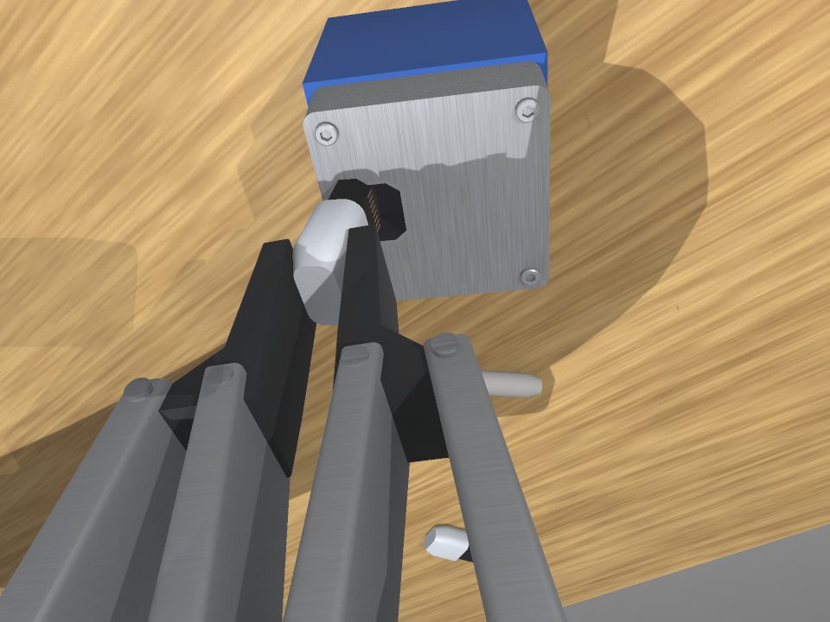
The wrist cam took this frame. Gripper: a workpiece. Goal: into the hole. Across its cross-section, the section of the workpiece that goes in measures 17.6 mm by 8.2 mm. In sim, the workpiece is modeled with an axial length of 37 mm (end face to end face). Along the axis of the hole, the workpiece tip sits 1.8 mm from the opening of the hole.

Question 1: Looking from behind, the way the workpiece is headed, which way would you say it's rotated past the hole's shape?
Counterclockwise.
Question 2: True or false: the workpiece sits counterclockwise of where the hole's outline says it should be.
True.
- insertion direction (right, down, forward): [0.02, -0.66, 0.75]
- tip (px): (361, 207)
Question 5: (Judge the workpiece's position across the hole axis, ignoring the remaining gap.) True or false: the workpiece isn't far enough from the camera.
True
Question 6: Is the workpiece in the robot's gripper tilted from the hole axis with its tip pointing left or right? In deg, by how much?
9° right
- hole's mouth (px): (387, 212)
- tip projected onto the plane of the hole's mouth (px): (362, 203)
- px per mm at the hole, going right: 3.7
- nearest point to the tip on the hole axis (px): (387, 216)
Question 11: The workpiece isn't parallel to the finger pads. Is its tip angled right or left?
right
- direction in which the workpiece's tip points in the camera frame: [0.18, -0.67, 0.72]
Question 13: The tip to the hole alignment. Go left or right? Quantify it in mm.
7.1 mm right
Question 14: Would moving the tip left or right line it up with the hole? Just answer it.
right
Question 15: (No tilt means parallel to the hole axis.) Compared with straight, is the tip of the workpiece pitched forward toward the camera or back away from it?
The tip is pitched forward toward the camera.
